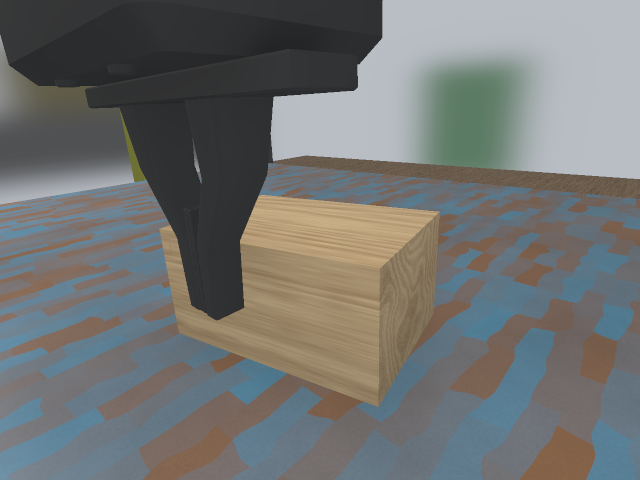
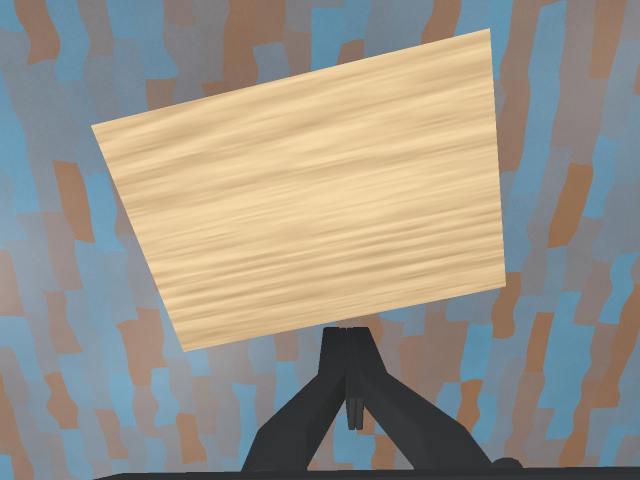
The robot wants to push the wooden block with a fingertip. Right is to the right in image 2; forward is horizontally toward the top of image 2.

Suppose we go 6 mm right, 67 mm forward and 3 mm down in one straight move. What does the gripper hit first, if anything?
The wooden block
